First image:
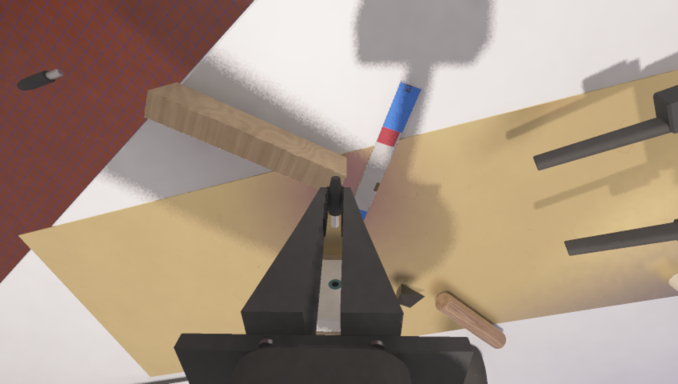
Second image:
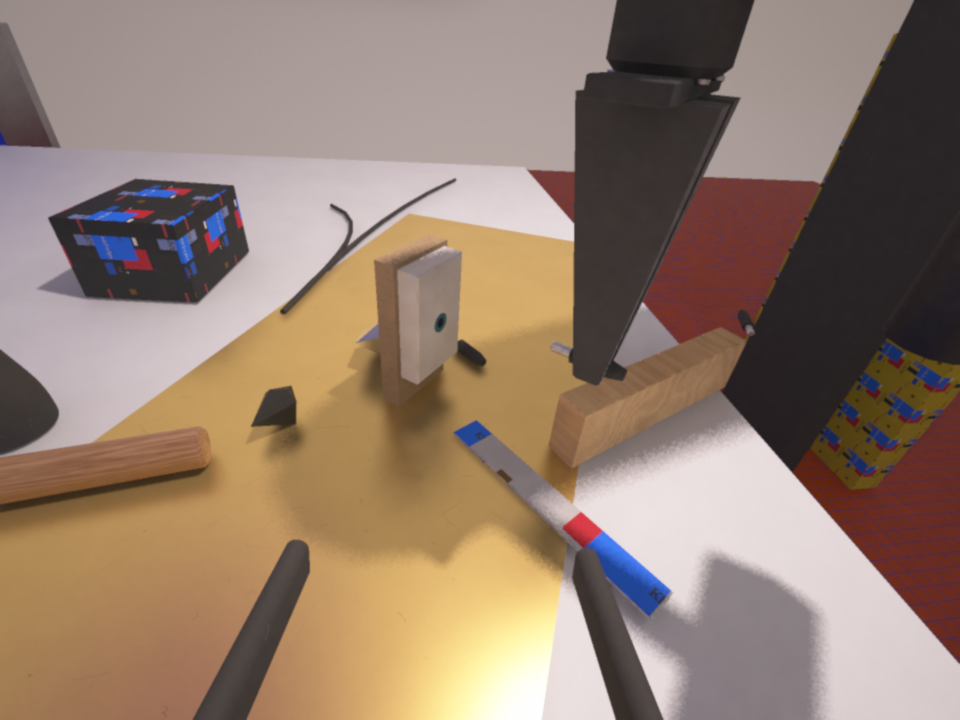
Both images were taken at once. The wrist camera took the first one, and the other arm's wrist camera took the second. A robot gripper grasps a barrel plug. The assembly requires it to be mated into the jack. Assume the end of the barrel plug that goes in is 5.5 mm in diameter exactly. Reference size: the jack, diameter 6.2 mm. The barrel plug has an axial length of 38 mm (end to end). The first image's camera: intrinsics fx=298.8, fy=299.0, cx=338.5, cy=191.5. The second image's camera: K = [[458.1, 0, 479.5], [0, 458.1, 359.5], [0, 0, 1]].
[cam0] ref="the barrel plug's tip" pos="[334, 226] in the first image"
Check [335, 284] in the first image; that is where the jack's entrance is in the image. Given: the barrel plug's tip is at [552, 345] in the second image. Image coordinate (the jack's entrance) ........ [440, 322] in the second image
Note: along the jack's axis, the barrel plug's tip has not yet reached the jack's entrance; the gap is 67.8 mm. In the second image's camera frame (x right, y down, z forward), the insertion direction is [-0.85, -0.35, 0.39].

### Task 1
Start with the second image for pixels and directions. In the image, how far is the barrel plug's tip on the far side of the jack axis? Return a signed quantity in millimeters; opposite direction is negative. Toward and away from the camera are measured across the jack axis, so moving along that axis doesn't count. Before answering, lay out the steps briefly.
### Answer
The second image: tip at [552, 345], jack at [440, 322]
The first image: tip at [334, 226], jack at [335, 284]
Let g be the gap along the axis, d the offset away from the second image's camera, and s the offset downward in the second image
s ≈ -9.8 mm
In the second image it looks 55.3 mm out along the axis: 0.87 g + 0.49 d + 0.01 s = 55.3
In the first image it looks 0.3 mm across the axis (right is positive): -0.79 d + 0.61 s = 0.3
Solving: g = 68.2 mm, d = -7.9 mm
So: -7.9
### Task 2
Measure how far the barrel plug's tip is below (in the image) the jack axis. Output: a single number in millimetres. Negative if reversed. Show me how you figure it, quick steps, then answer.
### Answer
Tip at [552, 345], jack at [440, 322]
Gap along the axis ≈ 67.8 mm
Pushed straight in, it lands at [440, 303]
Its miss has a component of 17.4 px up in the image
Scale that way ≈ 1.78 px/mm
Offset = 17.4 / 1.78 = 9.8 mm
So: -9.8
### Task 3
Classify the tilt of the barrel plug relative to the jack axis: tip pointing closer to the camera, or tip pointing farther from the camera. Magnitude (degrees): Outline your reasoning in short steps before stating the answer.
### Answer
If it were straight, the barrel plug would be seen about 75° from end-on
It's seen about 74° from end-on
Its back end leans 75 - 74 = 1° closer to the camera, so its tip points farther from the camera
So: Farther, 1°
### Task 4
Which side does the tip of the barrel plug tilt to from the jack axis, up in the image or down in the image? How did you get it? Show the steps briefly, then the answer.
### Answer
Tip at [552, 345]
30 mm back along its center line: [609, 369]
If it were straight, that would be at [610, 367]
The difference has a component of 2.3 px down in the image
At about 2.13 px/mm, that's 2.3 / 2.13 = 1.1 mm
Its back end leans asin(1.1 / 30) = 2° that way, so its tip points up in the image
So: Up
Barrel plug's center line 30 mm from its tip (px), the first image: [335, 188]
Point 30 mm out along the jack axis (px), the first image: [334, 256]
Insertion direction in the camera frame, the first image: [0.01, 0.89, 0.46]
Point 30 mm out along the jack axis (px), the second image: [485, 340]
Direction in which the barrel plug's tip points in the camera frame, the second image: [-0.84, -0.38, 0.39]
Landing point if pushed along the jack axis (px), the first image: [335, 295]
